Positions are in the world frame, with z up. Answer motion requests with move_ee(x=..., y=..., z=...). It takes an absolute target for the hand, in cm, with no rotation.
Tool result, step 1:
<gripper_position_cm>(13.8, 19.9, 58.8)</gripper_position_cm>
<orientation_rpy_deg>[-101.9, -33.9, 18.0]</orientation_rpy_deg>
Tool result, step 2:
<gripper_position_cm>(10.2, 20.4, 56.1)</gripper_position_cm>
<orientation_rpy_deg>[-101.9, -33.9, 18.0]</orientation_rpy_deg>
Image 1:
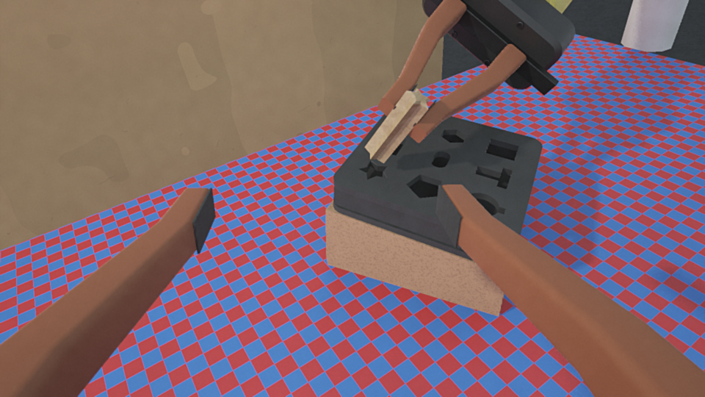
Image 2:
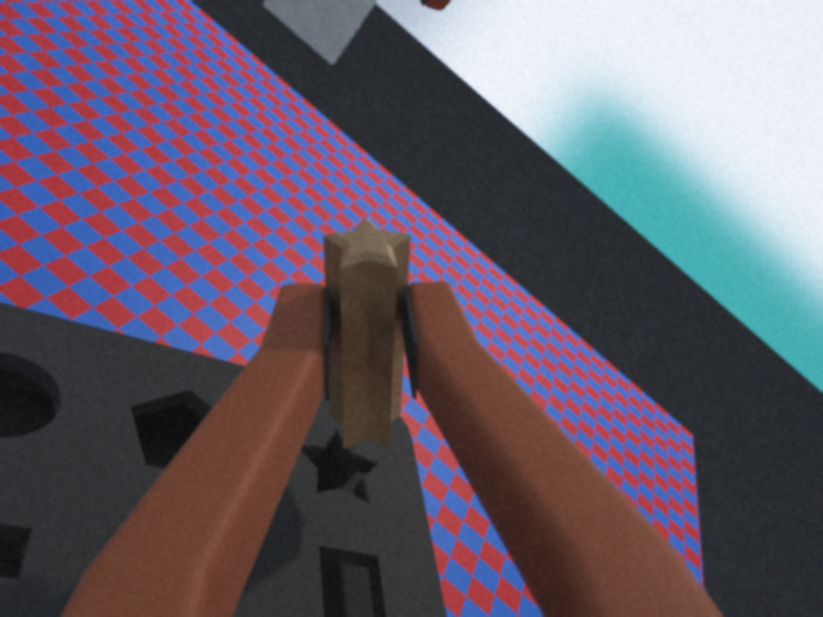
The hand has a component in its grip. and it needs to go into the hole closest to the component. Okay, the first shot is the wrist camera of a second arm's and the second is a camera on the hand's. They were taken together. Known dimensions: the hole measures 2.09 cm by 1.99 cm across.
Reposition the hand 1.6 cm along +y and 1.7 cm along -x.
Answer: move_ee(x=8.5, y=22.0, z=56.1)
